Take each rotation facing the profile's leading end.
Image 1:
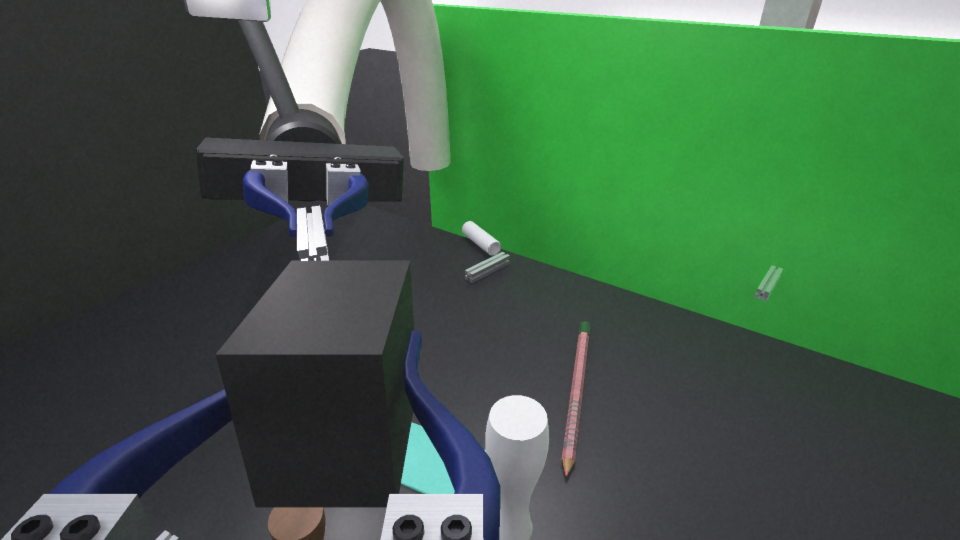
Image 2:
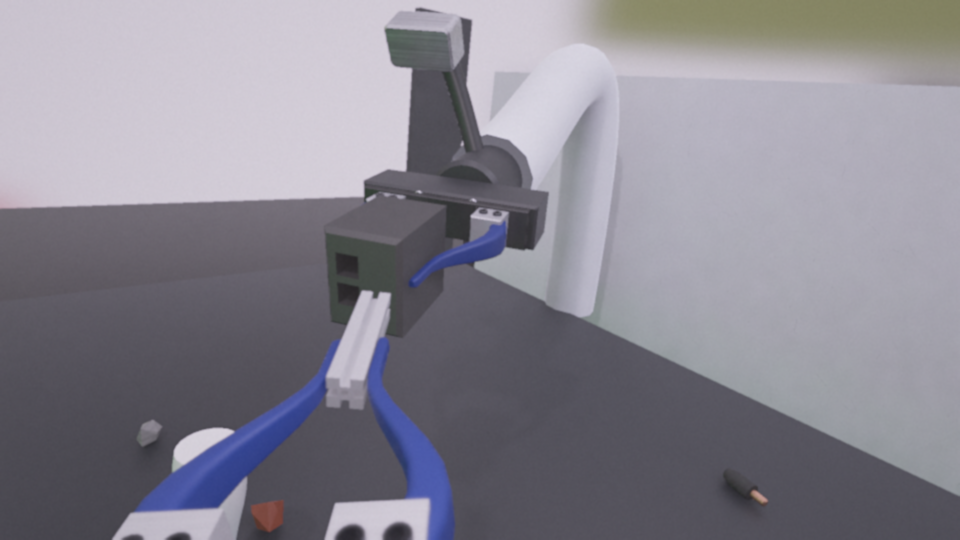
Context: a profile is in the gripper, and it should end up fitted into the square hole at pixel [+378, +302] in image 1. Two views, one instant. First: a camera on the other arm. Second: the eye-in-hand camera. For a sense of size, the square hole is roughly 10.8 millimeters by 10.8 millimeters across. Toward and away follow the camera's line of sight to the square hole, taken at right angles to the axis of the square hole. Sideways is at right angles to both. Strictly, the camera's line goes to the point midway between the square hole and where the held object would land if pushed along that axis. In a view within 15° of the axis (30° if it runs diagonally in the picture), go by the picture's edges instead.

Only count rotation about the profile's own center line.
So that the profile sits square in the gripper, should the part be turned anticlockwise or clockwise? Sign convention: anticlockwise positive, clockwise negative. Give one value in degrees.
-9
